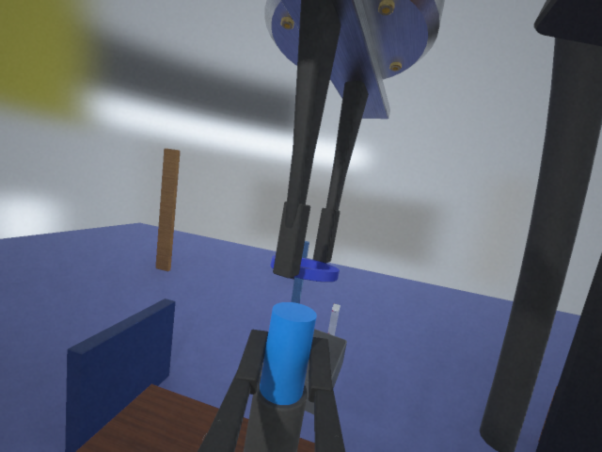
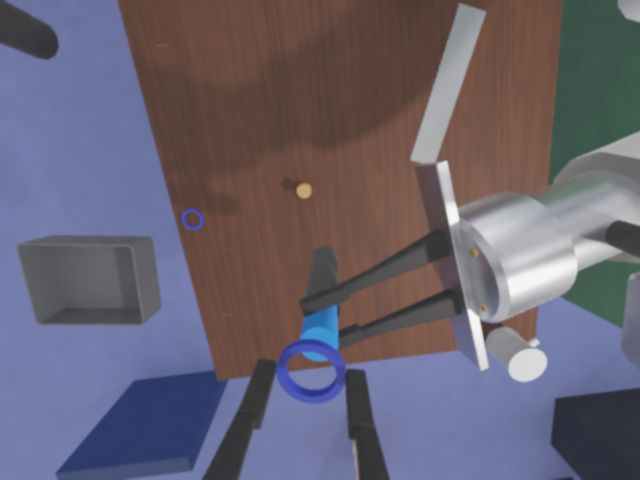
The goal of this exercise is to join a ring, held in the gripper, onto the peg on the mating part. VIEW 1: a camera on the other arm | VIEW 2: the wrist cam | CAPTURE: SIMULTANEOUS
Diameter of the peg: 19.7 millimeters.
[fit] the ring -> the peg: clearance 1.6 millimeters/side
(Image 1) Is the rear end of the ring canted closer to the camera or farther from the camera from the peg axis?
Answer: Farther

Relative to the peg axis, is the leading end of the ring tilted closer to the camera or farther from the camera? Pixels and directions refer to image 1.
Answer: Closer

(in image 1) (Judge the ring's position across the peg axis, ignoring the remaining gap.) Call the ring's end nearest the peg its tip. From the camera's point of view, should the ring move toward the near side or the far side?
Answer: Toward the near side.

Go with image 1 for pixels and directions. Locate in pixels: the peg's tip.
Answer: [294, 311]

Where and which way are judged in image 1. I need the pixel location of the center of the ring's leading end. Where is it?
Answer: [303, 272]

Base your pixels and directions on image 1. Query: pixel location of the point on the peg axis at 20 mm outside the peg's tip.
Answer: [302, 267]

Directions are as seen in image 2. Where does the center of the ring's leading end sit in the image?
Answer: [311, 368]

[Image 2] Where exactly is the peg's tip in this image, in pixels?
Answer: [318, 344]

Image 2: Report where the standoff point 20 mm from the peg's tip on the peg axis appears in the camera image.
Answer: [316, 373]

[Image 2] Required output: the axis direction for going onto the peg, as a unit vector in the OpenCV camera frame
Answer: [0.04, -0.25, 0.97]

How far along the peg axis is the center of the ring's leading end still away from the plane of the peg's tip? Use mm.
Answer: 17.5 mm

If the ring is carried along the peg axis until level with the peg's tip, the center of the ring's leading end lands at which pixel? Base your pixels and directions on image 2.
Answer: [314, 343]

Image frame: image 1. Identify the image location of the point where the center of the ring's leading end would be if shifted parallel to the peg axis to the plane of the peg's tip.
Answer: [297, 309]
